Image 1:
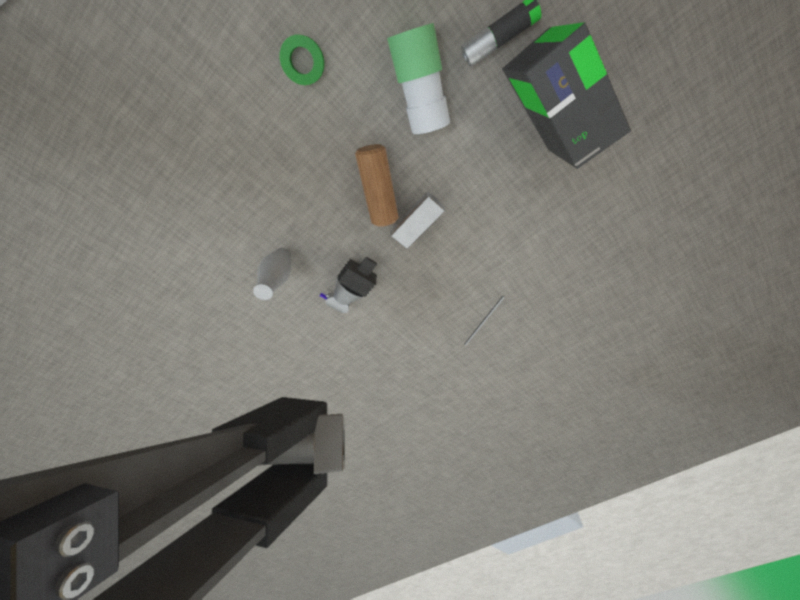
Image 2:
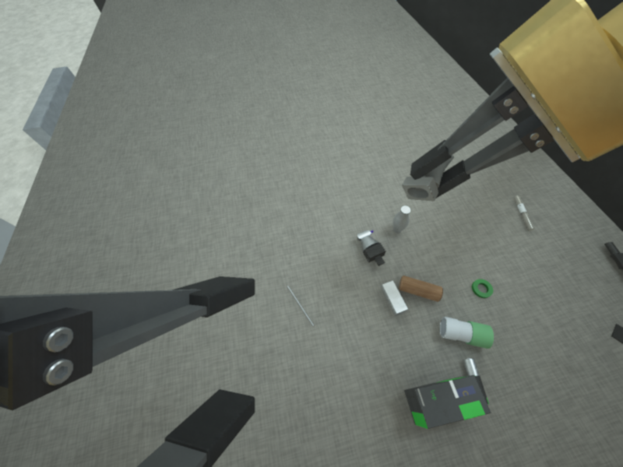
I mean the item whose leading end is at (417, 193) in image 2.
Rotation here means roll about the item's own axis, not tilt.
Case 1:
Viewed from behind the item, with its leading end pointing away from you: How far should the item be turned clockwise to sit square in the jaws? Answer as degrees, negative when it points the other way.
+24
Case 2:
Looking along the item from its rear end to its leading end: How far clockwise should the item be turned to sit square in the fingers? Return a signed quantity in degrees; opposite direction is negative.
+24
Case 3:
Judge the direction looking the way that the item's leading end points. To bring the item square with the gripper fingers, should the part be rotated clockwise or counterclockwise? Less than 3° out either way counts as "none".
clockwise
